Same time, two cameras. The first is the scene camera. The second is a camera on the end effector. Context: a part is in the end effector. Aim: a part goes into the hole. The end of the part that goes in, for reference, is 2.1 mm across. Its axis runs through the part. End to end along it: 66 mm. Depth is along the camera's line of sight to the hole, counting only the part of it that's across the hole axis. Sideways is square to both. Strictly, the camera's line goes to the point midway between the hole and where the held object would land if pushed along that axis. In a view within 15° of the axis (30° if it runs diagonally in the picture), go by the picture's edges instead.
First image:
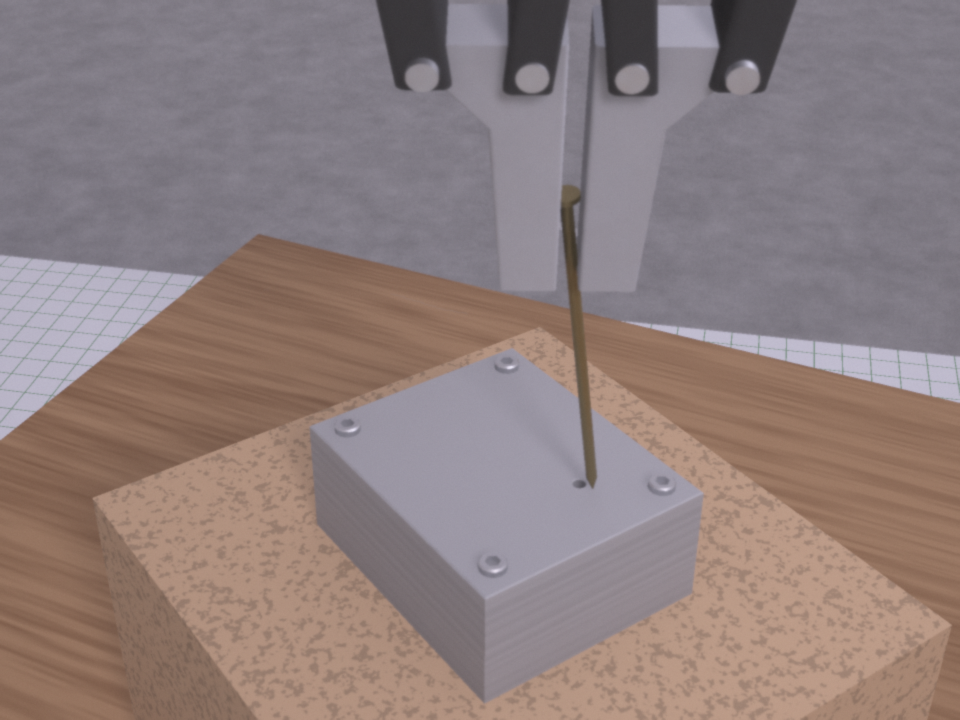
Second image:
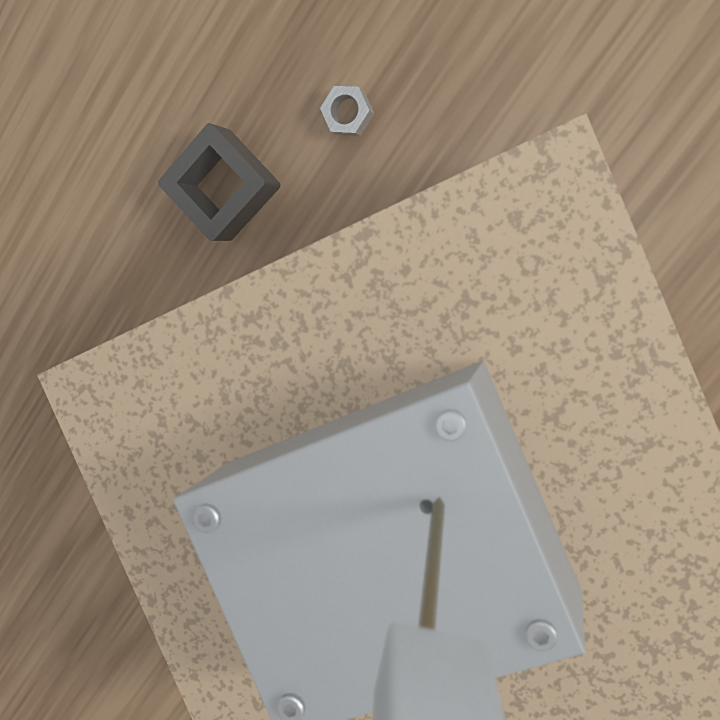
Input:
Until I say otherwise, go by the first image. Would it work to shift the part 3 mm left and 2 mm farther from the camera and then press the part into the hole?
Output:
No. Tilt the part's rear end 6 deg right and 8 deg farther from the camera, pivoting on its tip. Then make that move, and guide it straight in.
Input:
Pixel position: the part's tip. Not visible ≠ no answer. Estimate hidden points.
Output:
(592, 488)
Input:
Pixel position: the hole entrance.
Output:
(579, 483)
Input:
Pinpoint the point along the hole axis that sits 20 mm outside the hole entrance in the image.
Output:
(584, 395)
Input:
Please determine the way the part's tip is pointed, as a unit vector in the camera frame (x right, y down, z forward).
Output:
[0.12, 0.75, 0.66]
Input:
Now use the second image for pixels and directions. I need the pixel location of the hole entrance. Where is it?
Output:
(426, 507)
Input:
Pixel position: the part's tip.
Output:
(439, 497)
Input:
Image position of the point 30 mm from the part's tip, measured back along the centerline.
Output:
(429, 598)
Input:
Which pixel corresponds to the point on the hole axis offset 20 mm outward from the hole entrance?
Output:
(403, 551)
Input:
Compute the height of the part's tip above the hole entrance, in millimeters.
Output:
0 mm
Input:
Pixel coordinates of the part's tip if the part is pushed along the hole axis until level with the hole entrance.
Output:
(439, 497)
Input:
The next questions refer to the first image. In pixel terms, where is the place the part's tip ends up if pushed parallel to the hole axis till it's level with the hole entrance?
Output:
(592, 489)
